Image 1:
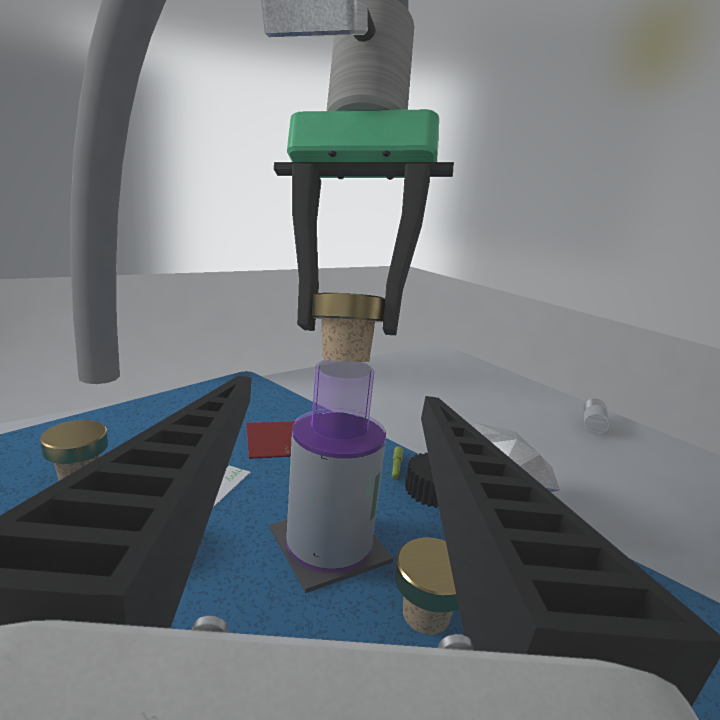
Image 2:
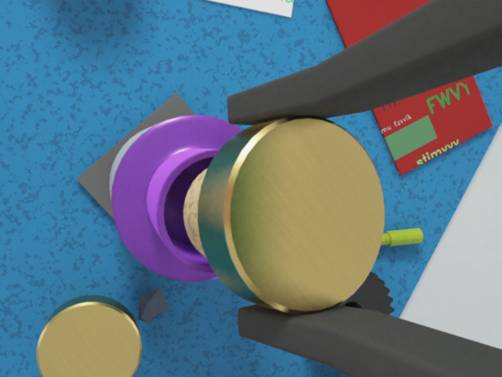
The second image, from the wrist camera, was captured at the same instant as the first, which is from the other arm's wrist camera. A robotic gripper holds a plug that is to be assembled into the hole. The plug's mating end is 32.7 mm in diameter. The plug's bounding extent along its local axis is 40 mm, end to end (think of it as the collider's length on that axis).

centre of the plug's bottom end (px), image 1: [346, 360]
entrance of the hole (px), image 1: [345, 368]
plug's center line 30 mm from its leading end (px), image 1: [348, 312]
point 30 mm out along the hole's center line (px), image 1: [349, 322]
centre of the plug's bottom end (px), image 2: [229, 213]
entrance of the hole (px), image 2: [219, 212]
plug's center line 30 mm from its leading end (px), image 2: [289, 213]
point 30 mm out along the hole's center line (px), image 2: [243, 225]
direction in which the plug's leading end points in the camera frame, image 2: [-0.51, 0.03, 0.86]
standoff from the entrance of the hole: 5 mm
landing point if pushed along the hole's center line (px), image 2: [226, 211]
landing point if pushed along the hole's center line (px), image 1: [345, 367]
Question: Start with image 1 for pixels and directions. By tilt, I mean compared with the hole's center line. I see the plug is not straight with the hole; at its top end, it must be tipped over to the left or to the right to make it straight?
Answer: It must be tipped to the right.
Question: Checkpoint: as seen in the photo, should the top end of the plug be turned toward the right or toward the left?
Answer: right
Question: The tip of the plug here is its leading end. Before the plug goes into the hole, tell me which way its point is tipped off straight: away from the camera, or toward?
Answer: Toward
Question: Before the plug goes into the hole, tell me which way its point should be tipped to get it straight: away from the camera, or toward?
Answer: Away
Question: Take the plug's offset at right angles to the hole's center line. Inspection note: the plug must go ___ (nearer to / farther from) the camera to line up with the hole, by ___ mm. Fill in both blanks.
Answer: Nearer to, 2 mm
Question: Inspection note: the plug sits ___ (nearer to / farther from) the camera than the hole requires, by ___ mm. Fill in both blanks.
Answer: Farther from, 2 mm
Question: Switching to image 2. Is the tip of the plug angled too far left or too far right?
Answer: Too far left
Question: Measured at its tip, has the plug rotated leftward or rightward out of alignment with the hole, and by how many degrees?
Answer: Leftward, 16.8°
